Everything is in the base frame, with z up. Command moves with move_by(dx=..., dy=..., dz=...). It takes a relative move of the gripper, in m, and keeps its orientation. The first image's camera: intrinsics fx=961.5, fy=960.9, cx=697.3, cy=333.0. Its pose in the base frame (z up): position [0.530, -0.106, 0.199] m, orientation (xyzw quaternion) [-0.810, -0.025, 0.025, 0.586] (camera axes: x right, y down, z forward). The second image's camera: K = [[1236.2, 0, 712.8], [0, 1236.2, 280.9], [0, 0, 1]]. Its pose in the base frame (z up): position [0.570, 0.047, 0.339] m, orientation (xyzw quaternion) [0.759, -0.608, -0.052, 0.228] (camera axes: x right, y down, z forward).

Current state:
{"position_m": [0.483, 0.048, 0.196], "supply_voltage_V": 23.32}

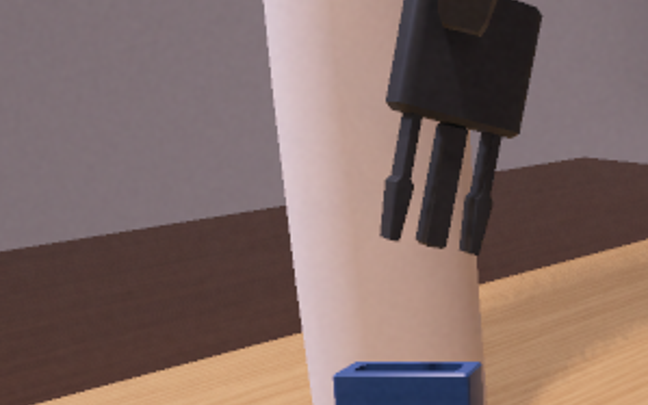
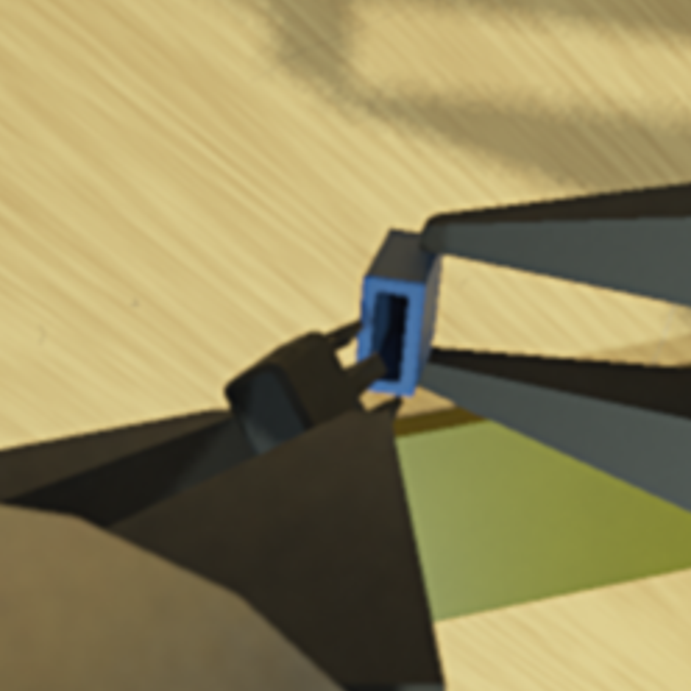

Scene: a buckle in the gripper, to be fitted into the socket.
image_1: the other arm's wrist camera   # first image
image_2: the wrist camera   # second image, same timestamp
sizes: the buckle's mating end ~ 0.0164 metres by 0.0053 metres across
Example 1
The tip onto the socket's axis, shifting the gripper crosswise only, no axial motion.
move_by(dx=-0.004, dy=0.000, dz=0.000)
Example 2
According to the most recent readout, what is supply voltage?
23.32 V
